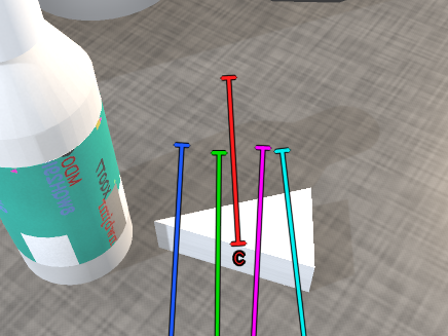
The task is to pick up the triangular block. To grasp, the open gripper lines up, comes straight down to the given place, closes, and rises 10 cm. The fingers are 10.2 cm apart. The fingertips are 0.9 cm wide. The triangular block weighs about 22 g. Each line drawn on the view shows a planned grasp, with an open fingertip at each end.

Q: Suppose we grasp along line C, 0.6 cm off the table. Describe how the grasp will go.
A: A finger hits the triangular block on the way in.
